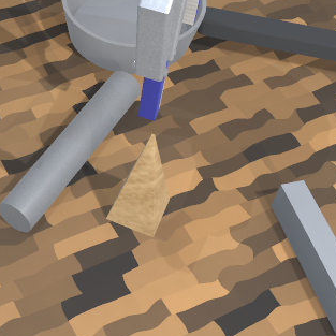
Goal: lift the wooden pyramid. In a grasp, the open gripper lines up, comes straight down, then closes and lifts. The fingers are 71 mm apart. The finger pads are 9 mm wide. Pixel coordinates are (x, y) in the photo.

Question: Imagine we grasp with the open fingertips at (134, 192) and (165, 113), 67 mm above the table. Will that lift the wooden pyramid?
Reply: Yes
